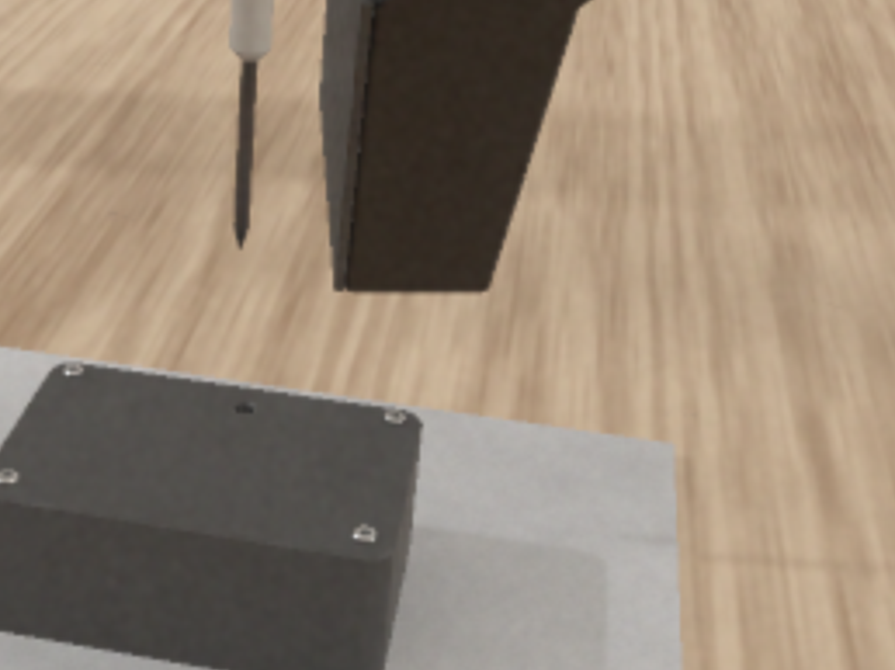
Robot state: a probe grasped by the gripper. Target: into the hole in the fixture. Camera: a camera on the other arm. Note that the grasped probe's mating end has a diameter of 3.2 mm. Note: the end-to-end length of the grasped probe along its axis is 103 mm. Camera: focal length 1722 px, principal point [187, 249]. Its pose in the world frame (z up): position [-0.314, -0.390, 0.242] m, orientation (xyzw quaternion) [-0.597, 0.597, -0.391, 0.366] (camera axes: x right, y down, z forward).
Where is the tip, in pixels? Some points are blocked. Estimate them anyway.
[240, 249]
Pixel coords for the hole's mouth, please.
[243, 407]
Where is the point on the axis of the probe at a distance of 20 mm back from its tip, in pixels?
[244, 153]
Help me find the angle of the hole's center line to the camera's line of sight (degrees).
60°
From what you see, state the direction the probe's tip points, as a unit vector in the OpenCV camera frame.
[-0.03, 0.93, 0.37]
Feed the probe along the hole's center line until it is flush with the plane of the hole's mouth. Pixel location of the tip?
[233, 380]
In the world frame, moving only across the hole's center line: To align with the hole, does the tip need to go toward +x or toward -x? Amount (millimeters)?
-x, 11 mm
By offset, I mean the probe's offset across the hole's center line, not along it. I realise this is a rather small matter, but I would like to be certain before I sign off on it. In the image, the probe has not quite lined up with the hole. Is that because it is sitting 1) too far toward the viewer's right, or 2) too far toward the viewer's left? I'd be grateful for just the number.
2
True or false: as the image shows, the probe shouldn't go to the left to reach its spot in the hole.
True
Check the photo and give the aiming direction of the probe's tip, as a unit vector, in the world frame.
[-0.06, 0.00, -1.00]
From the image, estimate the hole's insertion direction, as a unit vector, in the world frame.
[0.00, 0.00, -1.00]
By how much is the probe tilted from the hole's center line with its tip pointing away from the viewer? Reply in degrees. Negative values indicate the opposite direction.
-3
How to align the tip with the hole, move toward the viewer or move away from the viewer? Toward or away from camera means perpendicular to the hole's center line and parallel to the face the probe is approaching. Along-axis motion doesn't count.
Toward
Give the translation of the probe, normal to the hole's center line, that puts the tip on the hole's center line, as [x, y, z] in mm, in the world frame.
[-10.8, -1.5, 0.0]
